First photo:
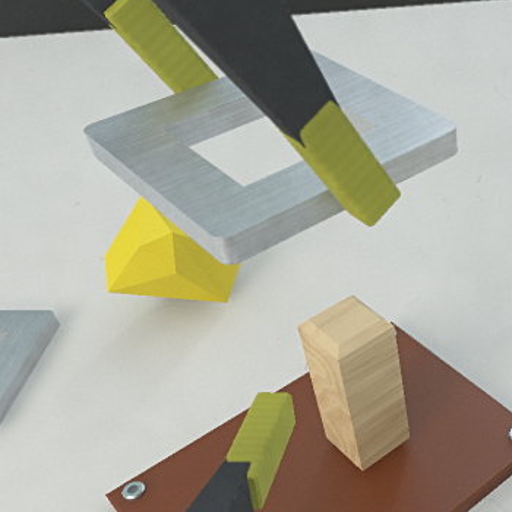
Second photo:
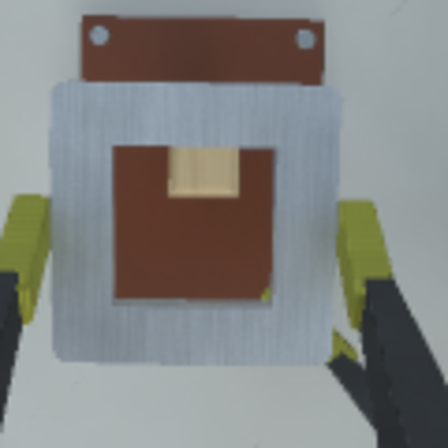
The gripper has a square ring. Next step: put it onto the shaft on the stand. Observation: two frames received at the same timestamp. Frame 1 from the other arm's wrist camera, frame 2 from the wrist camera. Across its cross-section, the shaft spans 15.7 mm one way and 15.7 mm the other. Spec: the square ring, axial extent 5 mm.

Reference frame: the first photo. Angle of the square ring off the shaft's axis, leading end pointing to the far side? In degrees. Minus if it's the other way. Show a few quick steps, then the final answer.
Leading end at [277, 153]
10 mm back along its center line: [264, 102]
If it were straight, that would be at [264, 102]
The difference has a component of 0.0 px to the near side
At about 2.58 px/mm, that's 0.0 / 2.58 = 0.0 mm
Its tail end leans asin(0.0 / 10) = 0° that way
So: 0

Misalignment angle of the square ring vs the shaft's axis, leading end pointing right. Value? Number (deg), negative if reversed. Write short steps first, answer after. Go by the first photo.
Leading end at [277, 153]
10 mm back along its center line: [264, 102]
If it were straight, that would be at [264, 102]
The difference has a component of 0.5 px left
At about 5.89 px/mm, that's 0.5 / 5.89 = 0.1 mm
Its tail end leans asin(0.1 / 10) = 1° that way, so its leading end points right
So: 1

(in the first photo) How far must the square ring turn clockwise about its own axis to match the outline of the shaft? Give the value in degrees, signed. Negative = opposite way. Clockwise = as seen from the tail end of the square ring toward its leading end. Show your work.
Across its leading end, its midline runs from [152, 206] to [381, 108]
Matched to the shaft, that would run from [152, 206] to [381, 108]
So it's rolled about 0°
So: 0

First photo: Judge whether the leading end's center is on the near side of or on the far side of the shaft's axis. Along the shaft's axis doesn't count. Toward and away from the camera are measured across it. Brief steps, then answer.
Leading end at [277, 153], shaft at [344, 319]
Gap along the axis ≈ 43.9 mm
Pushed straight on, it lands at [318, 328]
Its miss has a component of 3.4 px to the near side
Scale that way ≈ 2.91 px/mm
Offset = 3.4 / 2.91 = 1.2 mm
So: Near side
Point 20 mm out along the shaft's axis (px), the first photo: [330, 248]
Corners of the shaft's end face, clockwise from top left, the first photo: [308, 319], [349, 295], [380, 319], [338, 344]
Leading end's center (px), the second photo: [193, 223]
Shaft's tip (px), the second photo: [204, 162]
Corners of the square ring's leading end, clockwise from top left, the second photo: [55, 80], [337, 85], [326, 356], [57, 351]
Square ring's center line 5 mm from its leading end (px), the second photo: [193, 228]
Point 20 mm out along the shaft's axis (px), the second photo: [204, 173]
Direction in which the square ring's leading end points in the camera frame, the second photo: [-0.03, -0.09, 1.00]
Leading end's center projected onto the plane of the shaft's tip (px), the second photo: [195, 188]
